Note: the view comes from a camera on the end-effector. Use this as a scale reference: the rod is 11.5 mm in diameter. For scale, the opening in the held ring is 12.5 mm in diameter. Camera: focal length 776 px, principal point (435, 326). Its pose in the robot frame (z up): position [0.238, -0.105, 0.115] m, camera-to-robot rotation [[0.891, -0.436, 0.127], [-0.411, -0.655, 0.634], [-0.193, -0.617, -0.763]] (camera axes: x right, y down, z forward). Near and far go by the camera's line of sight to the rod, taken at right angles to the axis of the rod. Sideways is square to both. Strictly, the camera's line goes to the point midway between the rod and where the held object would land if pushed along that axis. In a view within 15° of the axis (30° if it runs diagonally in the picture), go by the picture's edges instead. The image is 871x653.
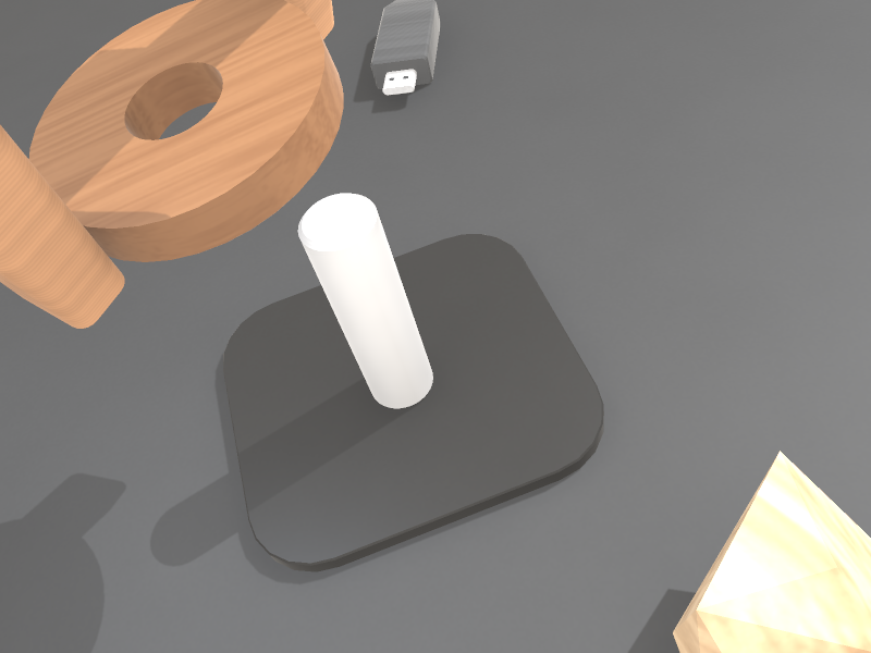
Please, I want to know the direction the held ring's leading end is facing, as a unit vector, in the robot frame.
[0.11, 0.08, -0.99]

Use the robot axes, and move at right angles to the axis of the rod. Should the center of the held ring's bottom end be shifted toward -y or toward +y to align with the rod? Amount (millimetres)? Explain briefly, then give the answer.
Move to the right ≈ 11.6 mm, along [1.00, -0.03, 0.00]
Move away from the viewer ≈ -2.7 mm, along [0.03, 1.00, 0.00]
y: 11.6 × -0.03 + -2.7 × 1.0 = -3.0 mm
Final answer: -y, 3.0 mm

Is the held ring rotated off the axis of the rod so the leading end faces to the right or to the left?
right

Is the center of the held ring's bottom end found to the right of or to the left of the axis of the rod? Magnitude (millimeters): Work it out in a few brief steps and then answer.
Leading end at (200, 138), rod at (335, 217)
Gap along the axis ≈ 17.6 mm
Pushed straight on, it lands at (254, 239)
Its miss has a component of 83.3 px to the left
Scale that way ≈ 7.2 px/mm
Offset = 83.3 / 7.2 = 11.6 mm
Final answer: left, 11.6 mm

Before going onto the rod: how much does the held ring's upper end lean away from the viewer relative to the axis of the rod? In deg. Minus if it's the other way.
-5

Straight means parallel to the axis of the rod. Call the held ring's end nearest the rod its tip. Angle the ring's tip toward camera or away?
toward

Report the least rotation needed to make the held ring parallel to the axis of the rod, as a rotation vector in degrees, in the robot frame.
[-5, 6, 0]
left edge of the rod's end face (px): (302, 232)
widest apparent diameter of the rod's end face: 71 px
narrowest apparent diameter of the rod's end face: 46 px
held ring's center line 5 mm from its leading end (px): (179, 108)
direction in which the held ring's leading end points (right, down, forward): [0.25, 0.51, 0.82]
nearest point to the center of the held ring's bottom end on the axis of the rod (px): (293, 113)
